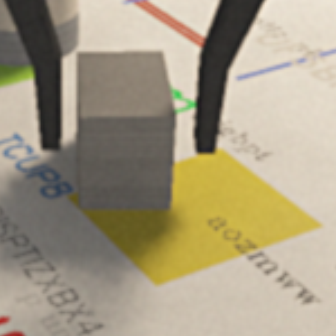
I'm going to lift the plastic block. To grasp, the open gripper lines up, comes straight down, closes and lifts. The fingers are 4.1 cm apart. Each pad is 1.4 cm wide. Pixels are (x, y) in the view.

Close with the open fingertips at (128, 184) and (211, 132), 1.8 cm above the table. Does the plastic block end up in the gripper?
No.
